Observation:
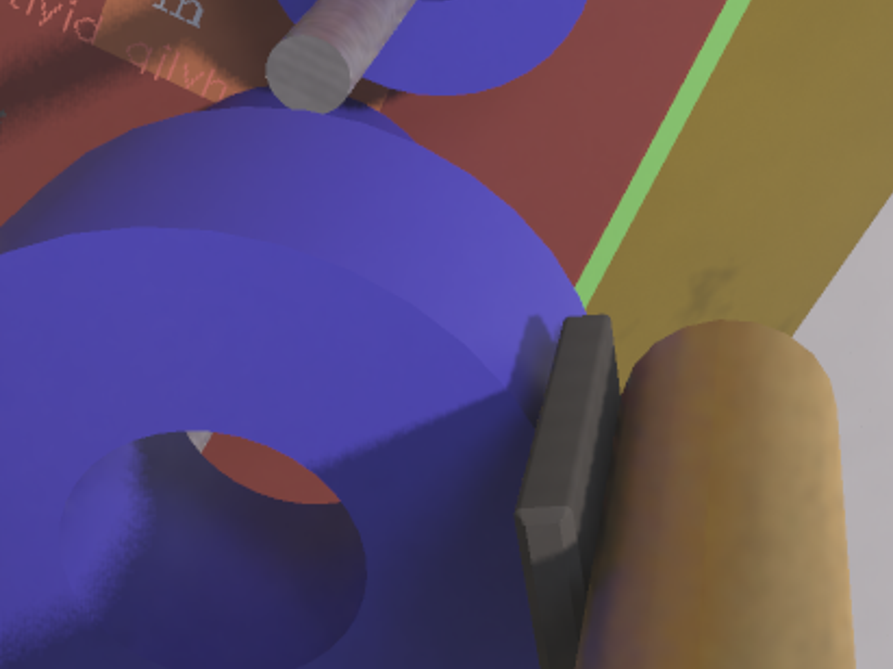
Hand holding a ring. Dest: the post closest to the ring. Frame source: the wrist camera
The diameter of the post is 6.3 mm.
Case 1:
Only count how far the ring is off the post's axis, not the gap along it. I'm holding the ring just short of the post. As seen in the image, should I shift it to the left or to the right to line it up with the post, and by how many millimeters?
To the left, 8.2 mm

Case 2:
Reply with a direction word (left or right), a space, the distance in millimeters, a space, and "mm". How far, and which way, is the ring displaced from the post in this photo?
right 8.2 mm

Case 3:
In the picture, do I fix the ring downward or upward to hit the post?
Fix it upward in the picture.

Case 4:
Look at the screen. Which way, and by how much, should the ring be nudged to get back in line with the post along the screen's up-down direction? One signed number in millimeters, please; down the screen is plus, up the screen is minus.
-6.8 mm
